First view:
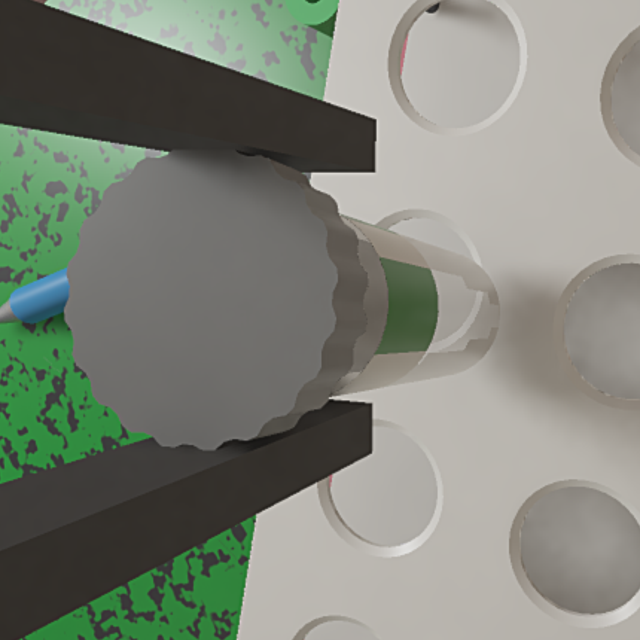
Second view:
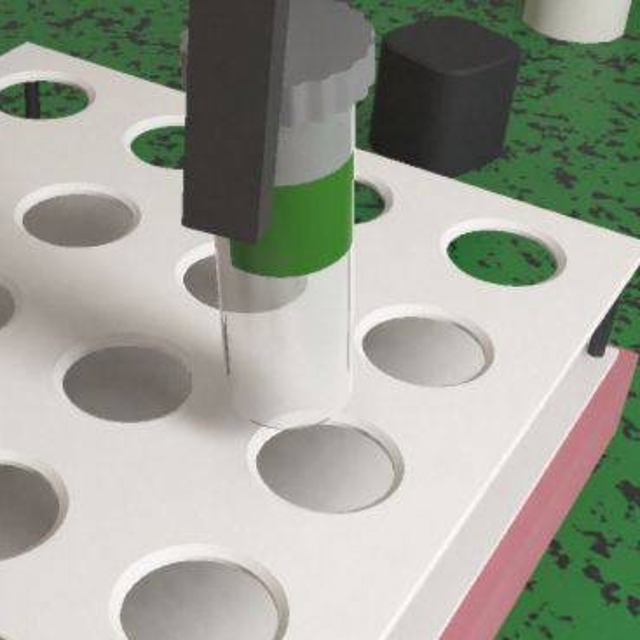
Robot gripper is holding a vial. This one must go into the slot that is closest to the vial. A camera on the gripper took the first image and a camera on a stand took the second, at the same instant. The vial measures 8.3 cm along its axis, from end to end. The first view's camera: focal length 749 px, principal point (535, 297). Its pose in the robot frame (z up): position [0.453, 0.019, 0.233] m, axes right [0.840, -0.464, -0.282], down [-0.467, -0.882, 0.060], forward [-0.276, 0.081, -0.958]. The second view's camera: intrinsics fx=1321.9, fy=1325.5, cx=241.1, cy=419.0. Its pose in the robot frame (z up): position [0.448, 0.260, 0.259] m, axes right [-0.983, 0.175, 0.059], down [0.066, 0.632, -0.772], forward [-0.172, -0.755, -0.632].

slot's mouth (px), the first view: (415, 281)
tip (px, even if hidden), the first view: (440, 313)
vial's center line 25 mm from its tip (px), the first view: (397, 310)
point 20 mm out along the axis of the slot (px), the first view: (374, 285)
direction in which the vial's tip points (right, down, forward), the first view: [0.20, 0.05, 0.98]
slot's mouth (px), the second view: (325, 459)
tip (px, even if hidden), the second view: (288, 389)
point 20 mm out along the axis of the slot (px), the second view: (335, 387)
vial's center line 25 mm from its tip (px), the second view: (285, 299)
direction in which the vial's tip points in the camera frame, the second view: [0.05, 0.72, 0.69]
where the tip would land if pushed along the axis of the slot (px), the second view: (284, 429)
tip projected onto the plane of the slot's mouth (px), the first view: (460, 309)
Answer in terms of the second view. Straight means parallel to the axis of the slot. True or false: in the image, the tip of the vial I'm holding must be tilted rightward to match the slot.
False
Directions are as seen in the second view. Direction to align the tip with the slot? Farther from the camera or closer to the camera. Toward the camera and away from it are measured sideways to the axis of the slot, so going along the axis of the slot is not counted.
closer
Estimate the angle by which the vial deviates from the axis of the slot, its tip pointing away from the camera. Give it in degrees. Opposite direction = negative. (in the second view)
+5
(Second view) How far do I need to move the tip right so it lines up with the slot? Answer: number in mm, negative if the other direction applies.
+9.8
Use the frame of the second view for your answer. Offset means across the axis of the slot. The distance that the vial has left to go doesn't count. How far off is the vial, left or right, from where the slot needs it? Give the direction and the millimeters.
9.8 mm left
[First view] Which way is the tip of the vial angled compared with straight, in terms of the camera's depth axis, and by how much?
Away from the camera, 5°
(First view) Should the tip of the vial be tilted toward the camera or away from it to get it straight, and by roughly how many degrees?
Toward the camera, 5°
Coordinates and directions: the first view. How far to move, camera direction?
10.4 mm away from the camera.
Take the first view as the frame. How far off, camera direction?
10.4 mm too close to the camera.
